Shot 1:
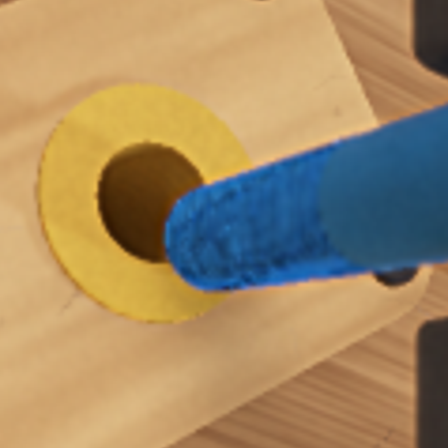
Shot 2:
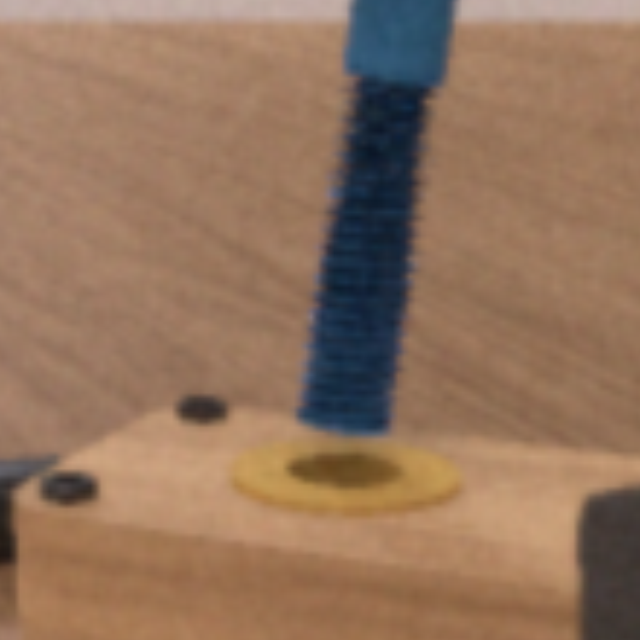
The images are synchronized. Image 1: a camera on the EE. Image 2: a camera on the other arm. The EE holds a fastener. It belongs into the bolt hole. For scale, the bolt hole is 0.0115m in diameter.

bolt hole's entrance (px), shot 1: (155, 203)
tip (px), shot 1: (211, 240)
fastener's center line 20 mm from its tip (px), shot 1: (302, 219)
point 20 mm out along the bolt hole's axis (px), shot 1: (237, 139)
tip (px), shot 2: (343, 426)
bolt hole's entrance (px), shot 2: (345, 470)
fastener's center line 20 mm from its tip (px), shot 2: (373, 218)
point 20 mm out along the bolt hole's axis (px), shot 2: (353, 258)
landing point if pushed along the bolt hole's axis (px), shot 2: (342, 452)
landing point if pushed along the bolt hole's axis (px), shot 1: (201, 246)

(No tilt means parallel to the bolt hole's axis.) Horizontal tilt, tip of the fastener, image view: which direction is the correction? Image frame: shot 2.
Right

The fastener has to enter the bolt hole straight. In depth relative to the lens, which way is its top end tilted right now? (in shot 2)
Away from the lens

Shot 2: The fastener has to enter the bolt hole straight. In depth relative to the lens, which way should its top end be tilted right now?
Toward the lens

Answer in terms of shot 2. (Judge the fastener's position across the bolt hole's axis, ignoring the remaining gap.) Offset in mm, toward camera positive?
-5.9 mm
